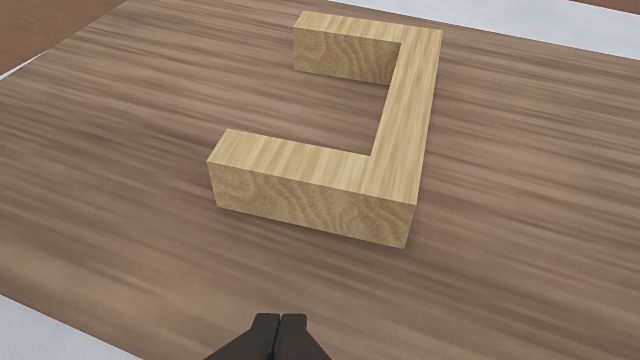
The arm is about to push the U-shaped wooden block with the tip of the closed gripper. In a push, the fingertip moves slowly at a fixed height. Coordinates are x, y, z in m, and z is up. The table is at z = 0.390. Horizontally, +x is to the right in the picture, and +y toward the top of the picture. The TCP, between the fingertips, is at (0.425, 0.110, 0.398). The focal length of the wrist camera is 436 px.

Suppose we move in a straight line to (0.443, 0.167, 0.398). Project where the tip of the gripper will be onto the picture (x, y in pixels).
(336, 190)

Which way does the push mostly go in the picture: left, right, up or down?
up

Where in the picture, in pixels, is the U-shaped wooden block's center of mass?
(365, 111)

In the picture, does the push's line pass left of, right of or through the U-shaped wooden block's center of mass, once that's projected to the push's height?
Through it

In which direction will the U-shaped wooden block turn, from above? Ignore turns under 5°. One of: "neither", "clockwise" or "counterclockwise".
neither
